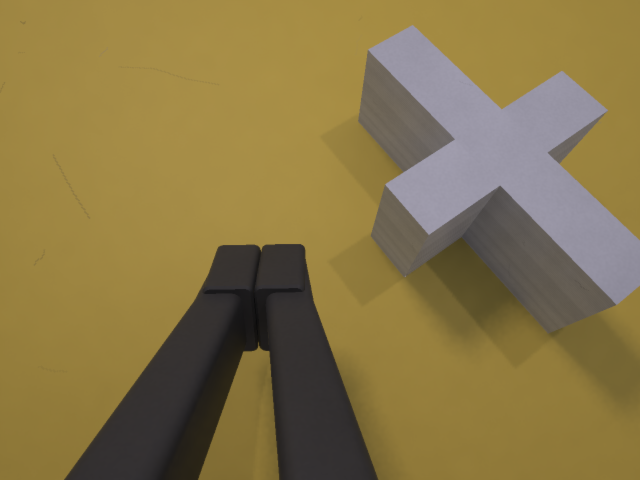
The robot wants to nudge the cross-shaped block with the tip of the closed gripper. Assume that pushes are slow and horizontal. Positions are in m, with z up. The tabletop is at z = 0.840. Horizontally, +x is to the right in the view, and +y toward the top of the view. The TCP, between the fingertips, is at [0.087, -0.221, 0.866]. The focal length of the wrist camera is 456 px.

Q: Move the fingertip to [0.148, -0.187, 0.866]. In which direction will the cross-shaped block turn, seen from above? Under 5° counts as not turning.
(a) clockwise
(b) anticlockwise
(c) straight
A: c
